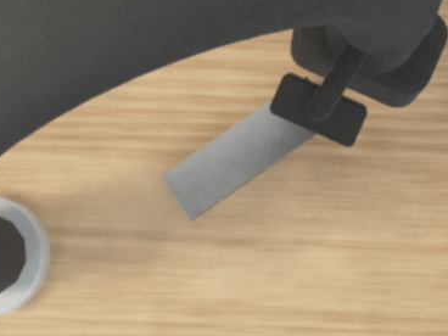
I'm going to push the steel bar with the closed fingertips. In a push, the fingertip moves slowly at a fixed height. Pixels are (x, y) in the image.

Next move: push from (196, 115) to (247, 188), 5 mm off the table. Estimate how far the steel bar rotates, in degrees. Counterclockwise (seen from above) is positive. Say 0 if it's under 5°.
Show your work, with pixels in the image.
In the image, it goes mostly down.
The center of mass is at (249, 148).
The push's line passes left of the center of mass.
Pushing down, left of the center of mass, turns it counterclockwise.
Answer: 42
